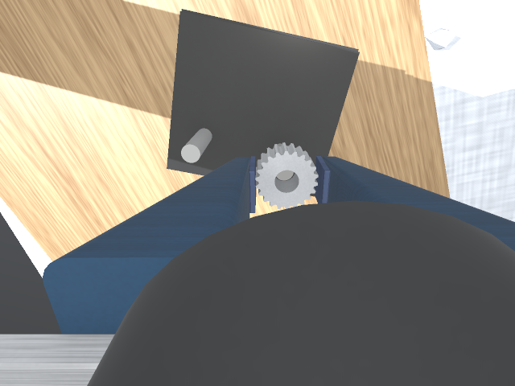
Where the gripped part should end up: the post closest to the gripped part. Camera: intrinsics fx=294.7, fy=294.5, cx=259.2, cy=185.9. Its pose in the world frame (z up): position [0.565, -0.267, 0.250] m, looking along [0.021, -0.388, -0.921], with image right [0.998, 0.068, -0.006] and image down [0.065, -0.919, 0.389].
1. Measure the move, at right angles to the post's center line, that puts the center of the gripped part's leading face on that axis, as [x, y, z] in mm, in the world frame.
[0.1, -0.7, 0.0]
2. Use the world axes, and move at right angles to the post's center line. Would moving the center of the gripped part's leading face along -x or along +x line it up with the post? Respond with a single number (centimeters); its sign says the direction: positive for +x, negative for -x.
0.0
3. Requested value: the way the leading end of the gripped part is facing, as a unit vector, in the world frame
[-0.01, 0.00, -1.00]
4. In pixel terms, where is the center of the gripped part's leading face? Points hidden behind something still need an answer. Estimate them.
(284, 170)
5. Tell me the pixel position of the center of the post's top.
(284, 171)
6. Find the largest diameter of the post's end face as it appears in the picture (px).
19 px
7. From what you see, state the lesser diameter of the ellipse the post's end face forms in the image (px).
17 px
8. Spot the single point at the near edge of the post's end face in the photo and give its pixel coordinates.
(282, 163)
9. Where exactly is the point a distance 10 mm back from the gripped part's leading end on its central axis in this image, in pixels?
(286, 178)
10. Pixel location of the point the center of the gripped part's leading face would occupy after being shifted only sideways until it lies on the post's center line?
(284, 172)
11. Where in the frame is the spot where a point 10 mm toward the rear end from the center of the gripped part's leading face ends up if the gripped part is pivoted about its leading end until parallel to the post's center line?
(285, 178)
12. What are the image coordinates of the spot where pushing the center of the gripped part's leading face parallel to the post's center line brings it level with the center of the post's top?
(284, 170)
